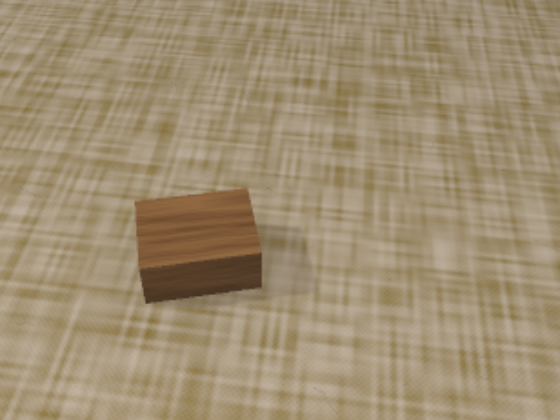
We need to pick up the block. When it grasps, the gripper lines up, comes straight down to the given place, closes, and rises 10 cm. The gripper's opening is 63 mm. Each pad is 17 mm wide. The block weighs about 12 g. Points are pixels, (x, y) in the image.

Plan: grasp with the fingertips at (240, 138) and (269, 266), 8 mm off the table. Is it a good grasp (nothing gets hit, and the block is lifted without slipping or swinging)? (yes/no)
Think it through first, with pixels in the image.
Way in: a finger hits the block at (249, 250).
Answer: no
